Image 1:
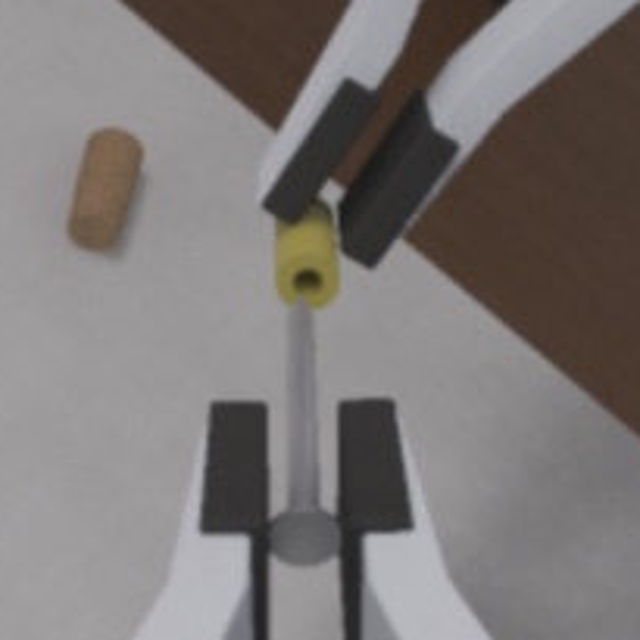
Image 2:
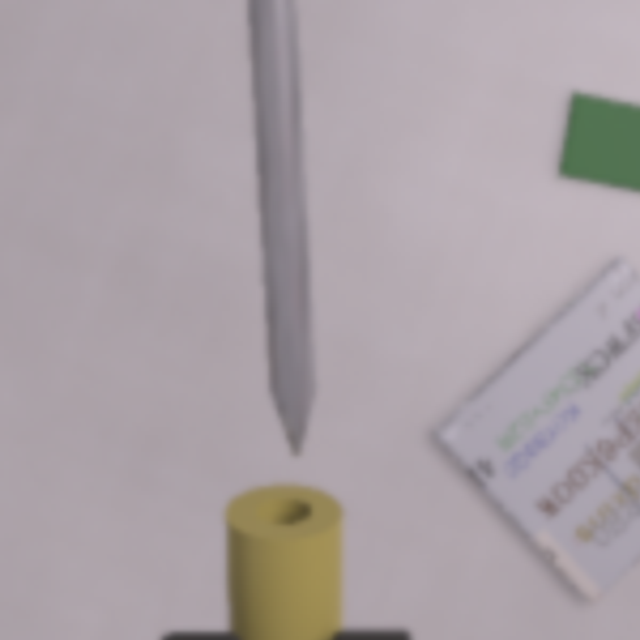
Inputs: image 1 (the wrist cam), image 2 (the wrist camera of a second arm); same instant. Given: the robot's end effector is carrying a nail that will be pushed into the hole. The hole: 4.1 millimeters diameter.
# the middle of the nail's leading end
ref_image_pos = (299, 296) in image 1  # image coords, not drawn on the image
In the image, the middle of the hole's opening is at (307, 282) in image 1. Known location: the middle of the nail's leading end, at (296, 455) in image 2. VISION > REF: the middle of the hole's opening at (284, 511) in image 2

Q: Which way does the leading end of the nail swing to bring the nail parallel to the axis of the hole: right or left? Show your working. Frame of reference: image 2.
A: Leading end at (296, 455)
30 mm back along its center line: (274, 43)
If it were straight, that would be at (293, 49)
The difference has a component of 19.3 px left
At about 14.86 px/mm, that's 19.3 / 14.86 = 1.3 mm
Its tail end leans asin(1.3 / 30) = 2° that way, so its leading end points right
So: left

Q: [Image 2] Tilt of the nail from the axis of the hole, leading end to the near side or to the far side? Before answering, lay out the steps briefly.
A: Leading end at (296, 455)
30 mm back along its center line: (274, 43)
If it were straight, that would be at (293, 49)
The difference has a component of 7.8 px to the far side
At about 3.46 px/mm, that's 7.8 / 3.46 = 2.3 mm
Its tail end leans asin(2.3 / 30) = 4° that way, so its leading end points to the near side
So: near side

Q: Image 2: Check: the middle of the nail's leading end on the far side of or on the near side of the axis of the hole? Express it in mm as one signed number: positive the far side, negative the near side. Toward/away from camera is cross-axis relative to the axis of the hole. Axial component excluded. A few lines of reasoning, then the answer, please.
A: Image 2: leading end at (296, 455), hole at (284, 511)
Image 1: leading end at (299, 296), hole at (307, 282)
Let g be the gap along the axis, d the offset away from image 2's camera, and s the offset to the right in image 2
s ≈ 1.0 mm
In image 2 it looks 4.0 mm out along the axis: 0.88 g + 0.47 d = 4.0
In image 1 it looks -1.1 mm across the axis (right is positive): -0.58 d - 0.81 s = -1.1
Solving: g = 4.3 mm, d = 0.5 mm
So: 0.5

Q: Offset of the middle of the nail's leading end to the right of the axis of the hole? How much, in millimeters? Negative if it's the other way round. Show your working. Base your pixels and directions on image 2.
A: Leading end at (296, 455), hole at (284, 511)
Gap along the axis ≈ 4.2 mm
Pushed straight in, it lands at (297, 507)
Its miss has a component of 13.3 px right
Scale that way ≈ 13.74 px/mm
Offset = 13.3 / 13.74 = 1.0 mm
So: 1.0
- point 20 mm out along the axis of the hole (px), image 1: (311, 354)
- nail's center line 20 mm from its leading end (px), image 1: (301, 383)
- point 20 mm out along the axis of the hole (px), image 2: (281, 253)
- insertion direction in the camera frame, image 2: [0.01, 0.96, 0.29]
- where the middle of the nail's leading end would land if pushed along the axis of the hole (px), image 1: (299, 282)
